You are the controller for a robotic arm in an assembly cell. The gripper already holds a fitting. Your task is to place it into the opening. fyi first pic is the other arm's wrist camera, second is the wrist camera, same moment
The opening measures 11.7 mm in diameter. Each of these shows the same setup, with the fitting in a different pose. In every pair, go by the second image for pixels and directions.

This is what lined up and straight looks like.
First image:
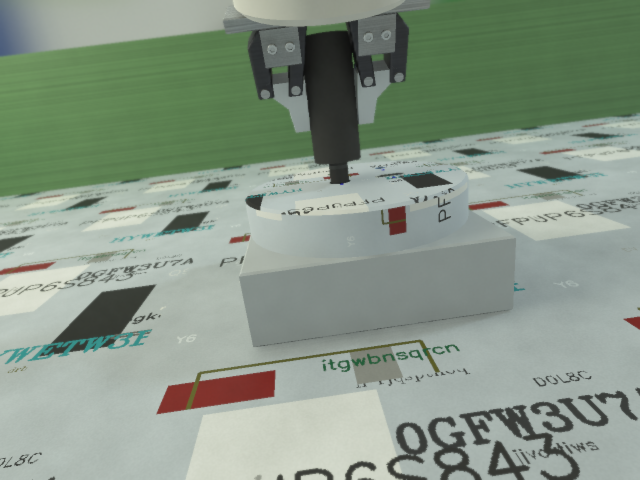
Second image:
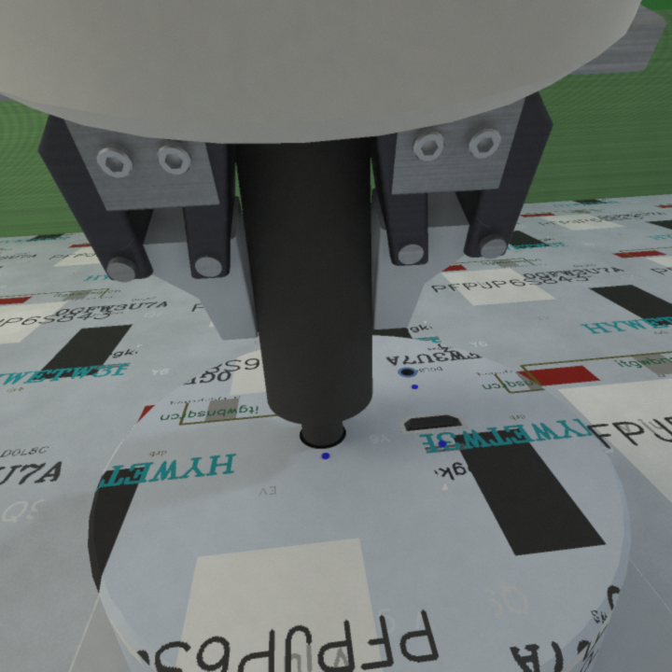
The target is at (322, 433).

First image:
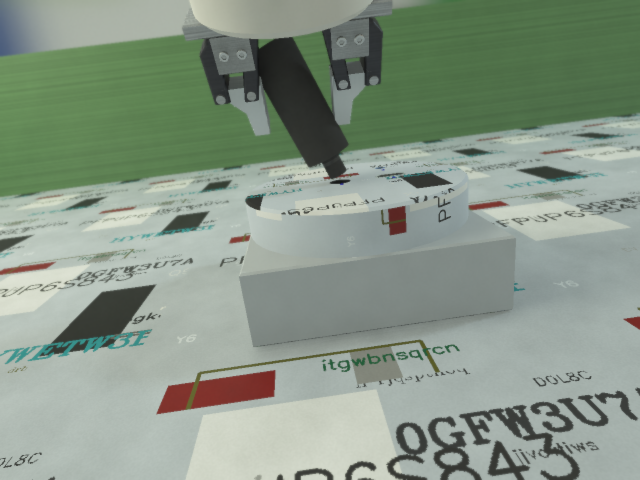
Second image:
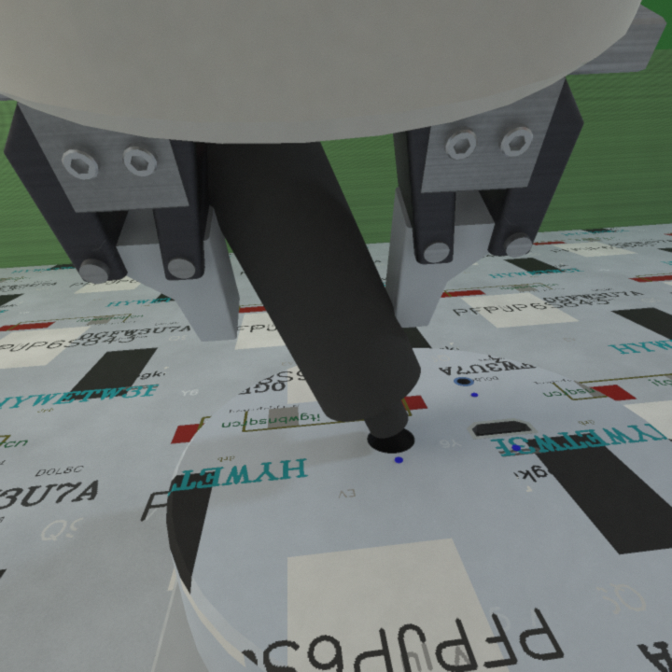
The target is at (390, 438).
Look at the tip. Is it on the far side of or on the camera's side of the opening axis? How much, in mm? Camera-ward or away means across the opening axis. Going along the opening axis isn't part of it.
far side, 0.4 mm
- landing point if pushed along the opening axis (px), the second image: (389, 437)

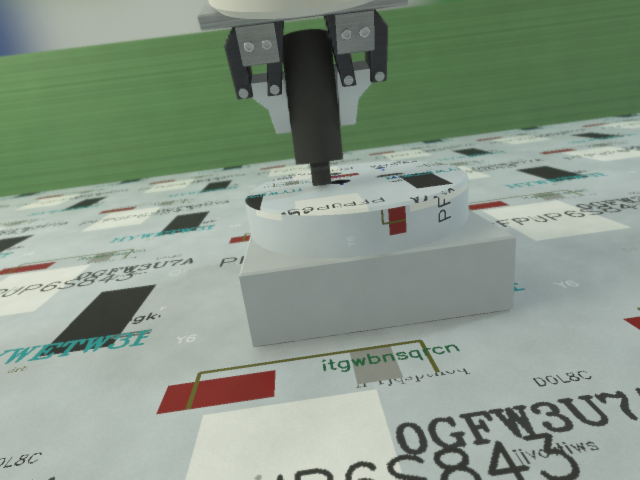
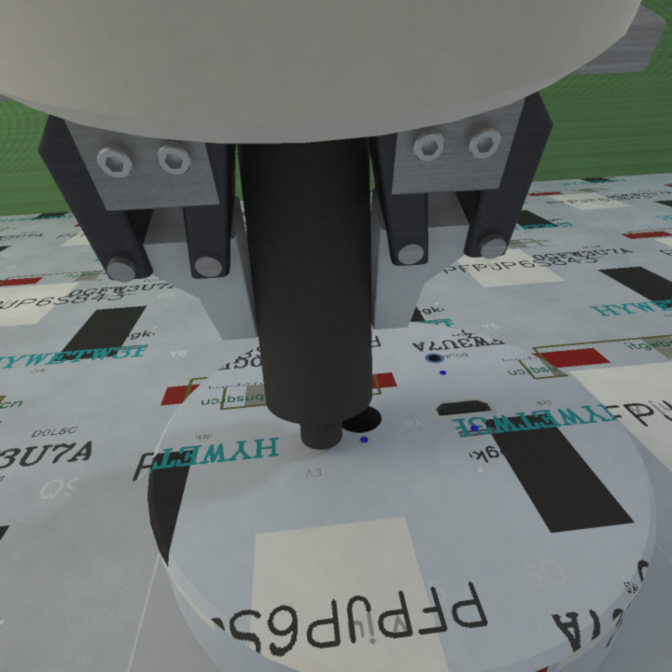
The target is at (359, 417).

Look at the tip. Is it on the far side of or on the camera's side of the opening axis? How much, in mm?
camera's side, 8.6 mm
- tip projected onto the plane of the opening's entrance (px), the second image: (322, 441)

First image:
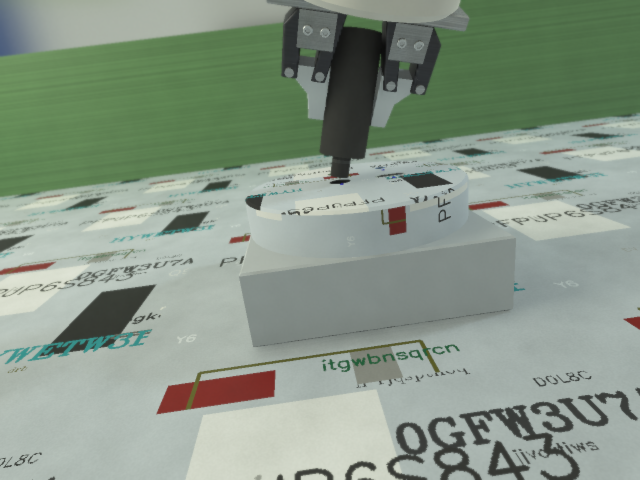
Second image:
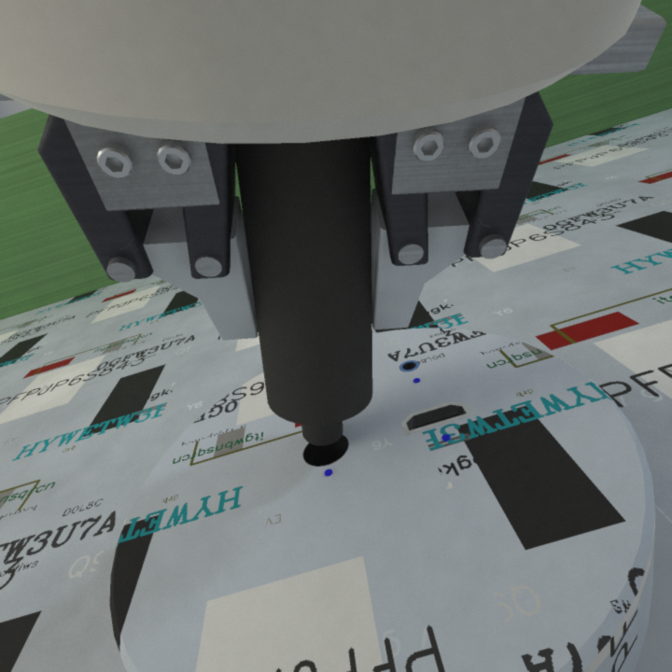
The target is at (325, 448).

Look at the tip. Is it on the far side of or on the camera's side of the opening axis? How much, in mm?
far side, 3.3 mm
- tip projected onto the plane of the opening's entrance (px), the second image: (325, 440)
